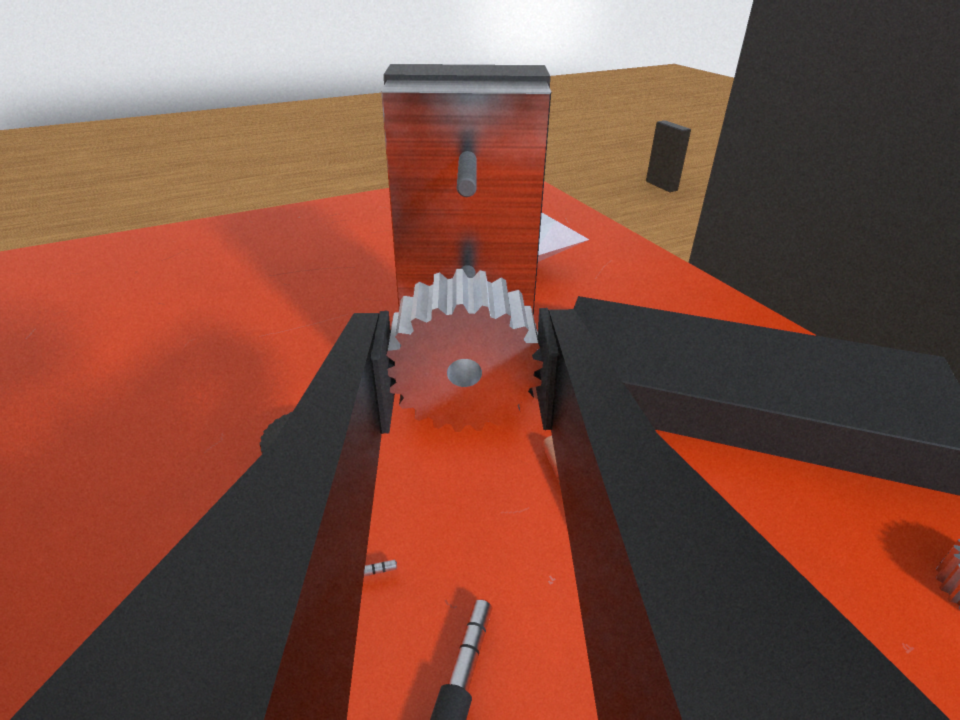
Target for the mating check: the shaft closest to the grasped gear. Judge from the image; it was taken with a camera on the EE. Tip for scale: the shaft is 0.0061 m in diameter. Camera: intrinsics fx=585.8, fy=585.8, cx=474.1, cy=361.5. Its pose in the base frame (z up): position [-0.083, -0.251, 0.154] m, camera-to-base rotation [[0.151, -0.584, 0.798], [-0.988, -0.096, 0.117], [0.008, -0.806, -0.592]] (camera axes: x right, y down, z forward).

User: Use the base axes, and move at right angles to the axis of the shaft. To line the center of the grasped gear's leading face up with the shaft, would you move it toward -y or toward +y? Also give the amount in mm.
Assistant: 0 mm

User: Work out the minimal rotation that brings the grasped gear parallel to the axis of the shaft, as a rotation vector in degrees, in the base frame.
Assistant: [0, -1, -2]

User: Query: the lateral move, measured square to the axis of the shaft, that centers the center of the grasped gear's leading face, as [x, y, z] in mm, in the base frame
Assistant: [-0.1, 0.5, 3.8]

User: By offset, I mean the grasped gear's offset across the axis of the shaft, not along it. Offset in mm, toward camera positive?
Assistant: -4 mm

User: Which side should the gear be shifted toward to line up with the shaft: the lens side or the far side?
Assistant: the lens side

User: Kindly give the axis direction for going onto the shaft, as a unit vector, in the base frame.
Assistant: [0.99, 0.15, 0.00]

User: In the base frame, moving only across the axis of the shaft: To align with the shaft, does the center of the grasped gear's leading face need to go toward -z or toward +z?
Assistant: +z
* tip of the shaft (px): (466, 188)
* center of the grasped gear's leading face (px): (463, 334)
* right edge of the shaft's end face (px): (474, 188)
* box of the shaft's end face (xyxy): [458, 180, 474, 196]
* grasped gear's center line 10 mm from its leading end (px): (464, 362)
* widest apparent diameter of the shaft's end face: 16 px
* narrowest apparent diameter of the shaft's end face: 16 px
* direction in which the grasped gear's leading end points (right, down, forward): [-0.02, -0.58, 0.81]
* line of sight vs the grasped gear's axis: 33°

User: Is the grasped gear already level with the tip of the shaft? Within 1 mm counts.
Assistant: no
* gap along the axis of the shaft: 75 mm
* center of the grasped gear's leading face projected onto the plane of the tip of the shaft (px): (468, 200)
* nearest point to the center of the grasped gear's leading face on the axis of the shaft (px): (461, 318)
